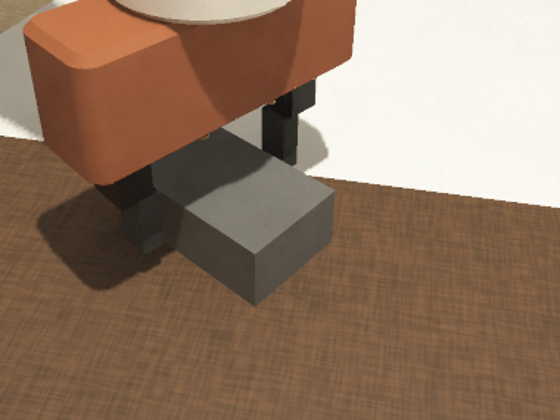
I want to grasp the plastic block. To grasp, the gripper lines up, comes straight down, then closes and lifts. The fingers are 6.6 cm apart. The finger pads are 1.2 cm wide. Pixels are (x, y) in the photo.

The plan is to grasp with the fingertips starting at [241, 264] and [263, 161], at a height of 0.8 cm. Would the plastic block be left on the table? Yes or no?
Yes
